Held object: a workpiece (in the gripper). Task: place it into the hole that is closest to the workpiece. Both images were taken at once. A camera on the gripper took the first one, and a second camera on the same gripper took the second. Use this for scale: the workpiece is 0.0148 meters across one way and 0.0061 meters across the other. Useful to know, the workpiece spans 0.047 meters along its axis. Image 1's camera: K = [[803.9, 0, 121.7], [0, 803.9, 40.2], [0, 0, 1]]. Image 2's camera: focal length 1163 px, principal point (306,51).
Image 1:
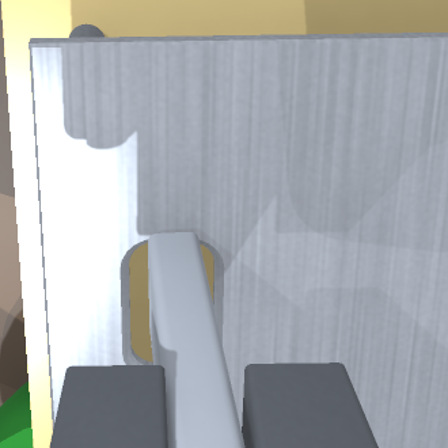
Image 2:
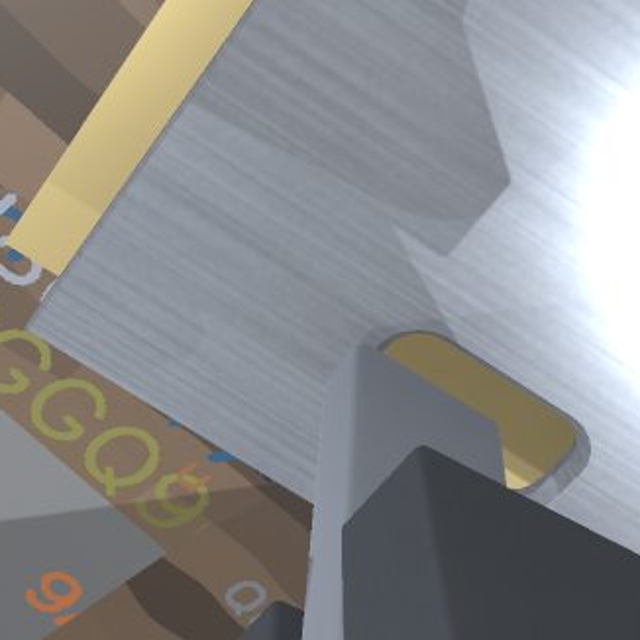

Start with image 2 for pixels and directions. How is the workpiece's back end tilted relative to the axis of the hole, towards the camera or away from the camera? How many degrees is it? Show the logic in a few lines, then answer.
Leading end at (412,407)
10 mm back along its center line: (414,489)
If it were straight, that would be at (408,492)
The difference has a component of 3.5 px towards the camera
At about 10.25 px/mm, that's 3.5 / 10.25 = 0.3 mm
Its back end leans asin(0.3 / 10) = 2° that way, so its leading end points away from the camera
Final answer: 2° towards

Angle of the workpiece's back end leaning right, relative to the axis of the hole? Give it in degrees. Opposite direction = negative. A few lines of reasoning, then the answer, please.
Leading end at (412,407)
10 mm back along its center line: (414,489)
If it were straight, that would be at (408,492)
The difference has a component of 5.6 px right
At about 13.12 px/mm, that's 5.6 / 13.12 = 0.4 mm
Its back end leans asin(0.4 / 10) = 2° that way, so its leading end points left
Final answer: 2

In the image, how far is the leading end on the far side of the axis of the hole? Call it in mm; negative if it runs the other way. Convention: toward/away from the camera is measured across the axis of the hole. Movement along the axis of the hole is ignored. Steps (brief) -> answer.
Image 2: leading end at (412,407), hole at (465,425)
Image 1: leading end at (173,283), hole at (172,311)
Let g be the gap along the axis, d the offset away from image 2's camera, and s the offset to the right in image 2
s ≈ -4.6 mm
In image 2 it looks -1.4 mm out along the axis: 0.64 g + 0.77 d + 0.03 s = -1.4
In image 1 it looks 0.4 mm across the axis (right is positive): -0.84 d + 0.54 s = 0.4
Solving: g = 2.2 mm, d = -3.4 mm
Final answer: -3.4

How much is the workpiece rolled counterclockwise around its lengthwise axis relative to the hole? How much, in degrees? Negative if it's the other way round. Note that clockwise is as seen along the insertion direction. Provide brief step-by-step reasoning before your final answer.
Across its leading end, its midline runs from (339,363) to (483,450)
Matched to the hole, that would run from (340,362) to (482,450)
So it's rolled about 1° counterclockwise
Final answer: 1
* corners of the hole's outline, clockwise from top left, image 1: (128,246), (215,245), (213,373), (131,373)
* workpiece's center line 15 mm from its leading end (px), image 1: (187,373)
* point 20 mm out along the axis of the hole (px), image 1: (180,437)
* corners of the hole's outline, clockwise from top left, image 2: (411,327), (594,444), (517,518), (339,407)
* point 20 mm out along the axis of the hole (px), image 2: (469,615)
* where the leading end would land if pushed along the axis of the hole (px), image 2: (412,391)
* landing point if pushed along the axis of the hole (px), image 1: (172,273)
